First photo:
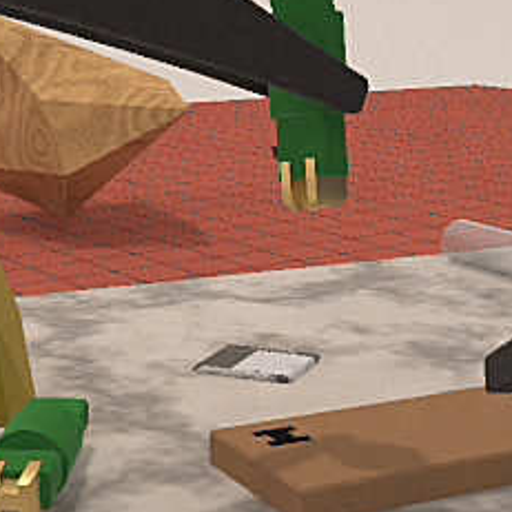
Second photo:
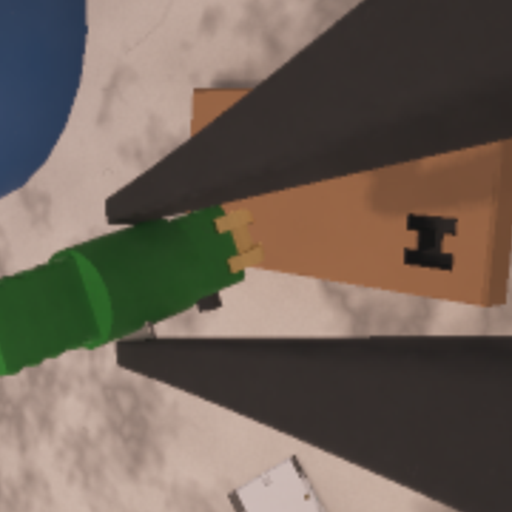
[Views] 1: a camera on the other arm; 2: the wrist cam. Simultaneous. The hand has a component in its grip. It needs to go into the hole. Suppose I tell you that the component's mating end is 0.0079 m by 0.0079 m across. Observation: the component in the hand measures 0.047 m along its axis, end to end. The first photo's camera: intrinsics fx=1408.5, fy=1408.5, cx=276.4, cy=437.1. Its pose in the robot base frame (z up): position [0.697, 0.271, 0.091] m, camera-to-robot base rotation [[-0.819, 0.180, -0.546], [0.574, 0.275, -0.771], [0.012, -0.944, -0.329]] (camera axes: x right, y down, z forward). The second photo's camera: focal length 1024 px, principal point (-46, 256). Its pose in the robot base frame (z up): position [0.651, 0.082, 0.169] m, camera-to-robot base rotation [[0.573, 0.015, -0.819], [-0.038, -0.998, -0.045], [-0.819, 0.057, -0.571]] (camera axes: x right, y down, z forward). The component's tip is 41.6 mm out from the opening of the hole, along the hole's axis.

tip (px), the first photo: (315, 208)
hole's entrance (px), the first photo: (281, 435)
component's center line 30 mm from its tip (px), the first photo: (304, 30)
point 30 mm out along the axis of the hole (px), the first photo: (283, 274)
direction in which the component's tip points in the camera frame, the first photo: [0.07, 0.99, 0.13]
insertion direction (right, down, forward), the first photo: [-0.01, 0.94, 0.33]
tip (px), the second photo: (243, 236)
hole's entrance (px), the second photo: (429, 241)
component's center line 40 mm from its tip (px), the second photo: (30, 317)
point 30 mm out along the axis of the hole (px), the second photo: (318, 251)
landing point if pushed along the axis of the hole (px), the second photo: (403, 225)
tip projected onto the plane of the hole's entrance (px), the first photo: (311, 435)
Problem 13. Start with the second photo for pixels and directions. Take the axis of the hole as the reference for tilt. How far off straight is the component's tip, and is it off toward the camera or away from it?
4°, toward the camera
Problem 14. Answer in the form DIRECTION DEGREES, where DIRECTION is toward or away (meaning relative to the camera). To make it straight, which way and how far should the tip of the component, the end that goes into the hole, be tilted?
away 4
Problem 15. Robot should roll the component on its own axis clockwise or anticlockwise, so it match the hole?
clockwise
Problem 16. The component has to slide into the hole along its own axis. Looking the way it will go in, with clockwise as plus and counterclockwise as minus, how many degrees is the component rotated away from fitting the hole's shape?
-18°
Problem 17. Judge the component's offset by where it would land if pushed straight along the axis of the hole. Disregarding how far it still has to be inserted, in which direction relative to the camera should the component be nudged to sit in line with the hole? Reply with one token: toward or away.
toward
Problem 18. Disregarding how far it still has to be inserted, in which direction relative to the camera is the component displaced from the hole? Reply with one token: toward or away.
away
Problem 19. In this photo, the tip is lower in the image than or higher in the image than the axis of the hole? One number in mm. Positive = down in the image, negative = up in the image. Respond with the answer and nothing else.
-3
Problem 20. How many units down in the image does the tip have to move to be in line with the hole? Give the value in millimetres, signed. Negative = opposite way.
3
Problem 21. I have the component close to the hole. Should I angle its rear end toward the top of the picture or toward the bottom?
Top
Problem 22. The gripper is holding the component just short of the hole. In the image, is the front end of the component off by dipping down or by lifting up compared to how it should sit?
up
